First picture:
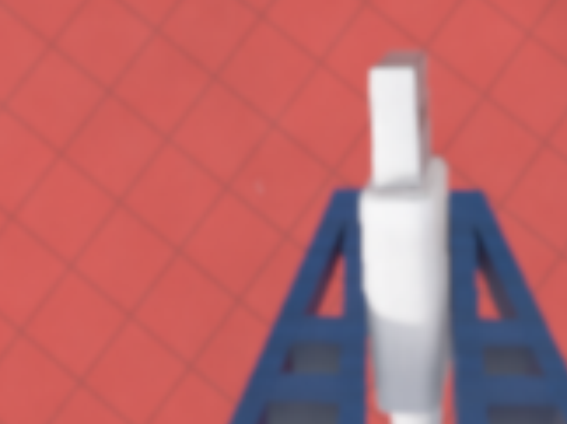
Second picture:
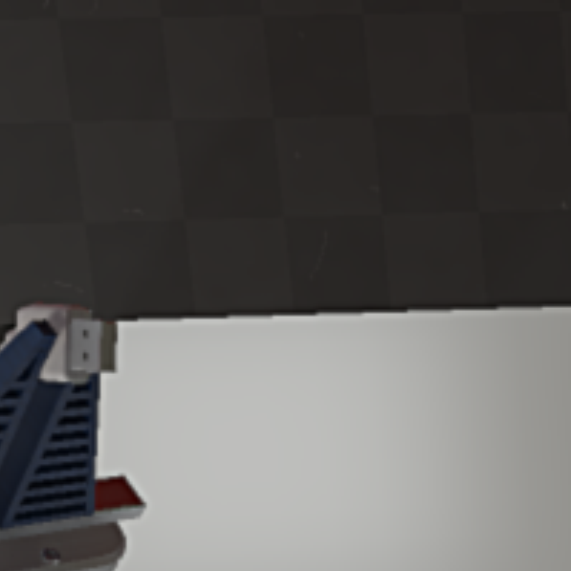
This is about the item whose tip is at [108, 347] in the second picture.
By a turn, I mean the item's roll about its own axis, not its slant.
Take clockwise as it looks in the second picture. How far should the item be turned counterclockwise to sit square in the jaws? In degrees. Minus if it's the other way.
9
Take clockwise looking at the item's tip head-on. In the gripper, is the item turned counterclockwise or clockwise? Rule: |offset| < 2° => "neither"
clockwise
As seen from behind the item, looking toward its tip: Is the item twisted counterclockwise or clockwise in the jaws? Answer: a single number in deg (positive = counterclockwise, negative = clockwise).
9
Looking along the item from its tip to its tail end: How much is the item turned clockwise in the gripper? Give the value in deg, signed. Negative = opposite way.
9
